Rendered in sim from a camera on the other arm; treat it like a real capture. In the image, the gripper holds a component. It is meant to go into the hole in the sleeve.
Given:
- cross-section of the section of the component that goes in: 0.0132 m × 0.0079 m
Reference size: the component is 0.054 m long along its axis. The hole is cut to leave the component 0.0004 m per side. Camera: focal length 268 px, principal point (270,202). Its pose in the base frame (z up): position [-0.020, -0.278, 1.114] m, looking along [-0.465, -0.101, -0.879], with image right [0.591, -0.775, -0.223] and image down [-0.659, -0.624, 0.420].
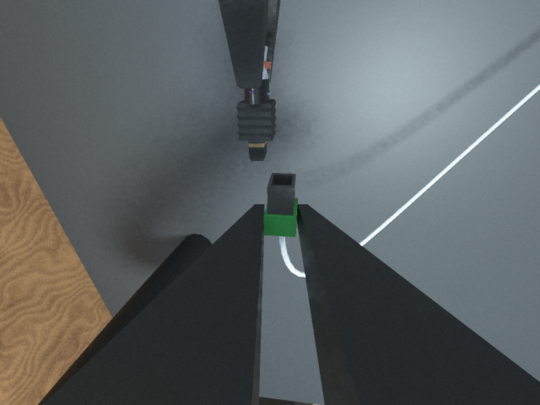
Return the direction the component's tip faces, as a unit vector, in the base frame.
[-0.79, -0.61, -0.02]
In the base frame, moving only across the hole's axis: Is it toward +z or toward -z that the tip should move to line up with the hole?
+z
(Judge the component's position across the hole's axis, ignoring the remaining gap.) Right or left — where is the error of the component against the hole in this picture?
Left
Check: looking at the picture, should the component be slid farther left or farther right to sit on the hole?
Farther right
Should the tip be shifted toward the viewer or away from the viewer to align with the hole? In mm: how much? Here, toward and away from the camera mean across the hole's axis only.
32 mm toward
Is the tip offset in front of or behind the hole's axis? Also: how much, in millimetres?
32 mm behind
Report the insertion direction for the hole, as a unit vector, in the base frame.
[-0.79, -0.61, -0.02]
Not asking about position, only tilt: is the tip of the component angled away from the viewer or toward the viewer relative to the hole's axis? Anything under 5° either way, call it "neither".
neither
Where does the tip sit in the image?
(258,158)
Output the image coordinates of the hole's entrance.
(282,179)
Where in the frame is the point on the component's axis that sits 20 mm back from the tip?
(257,121)
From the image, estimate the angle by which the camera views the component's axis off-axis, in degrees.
73
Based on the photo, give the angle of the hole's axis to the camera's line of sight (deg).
68
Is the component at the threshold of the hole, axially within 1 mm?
yes
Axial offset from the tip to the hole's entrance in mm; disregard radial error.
0 mm
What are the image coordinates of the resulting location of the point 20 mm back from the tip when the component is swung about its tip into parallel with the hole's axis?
(257,121)
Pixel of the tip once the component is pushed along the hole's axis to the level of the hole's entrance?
(258,158)
